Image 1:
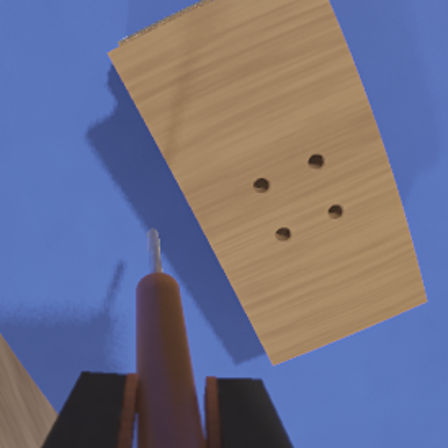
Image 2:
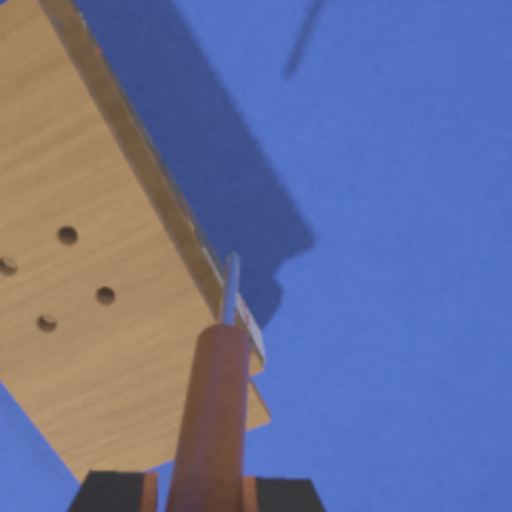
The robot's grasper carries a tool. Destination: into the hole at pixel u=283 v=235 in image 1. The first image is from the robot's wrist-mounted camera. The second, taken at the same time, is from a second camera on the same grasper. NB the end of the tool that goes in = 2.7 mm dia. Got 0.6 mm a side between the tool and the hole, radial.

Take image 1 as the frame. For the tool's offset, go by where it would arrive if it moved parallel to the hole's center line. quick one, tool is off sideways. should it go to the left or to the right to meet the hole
to the right

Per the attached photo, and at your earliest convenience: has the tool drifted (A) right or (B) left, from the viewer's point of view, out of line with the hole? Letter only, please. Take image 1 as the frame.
B

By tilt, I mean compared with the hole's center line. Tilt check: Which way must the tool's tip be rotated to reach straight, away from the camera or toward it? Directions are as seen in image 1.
The tip must be rotated 3° toward the camera.

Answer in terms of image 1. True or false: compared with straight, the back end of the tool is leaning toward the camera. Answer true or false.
true

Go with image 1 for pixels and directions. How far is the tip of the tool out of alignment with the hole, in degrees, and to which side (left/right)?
5 degrees, left

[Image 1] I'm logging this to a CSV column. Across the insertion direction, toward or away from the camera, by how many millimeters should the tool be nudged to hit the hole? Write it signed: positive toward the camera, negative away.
-8.2
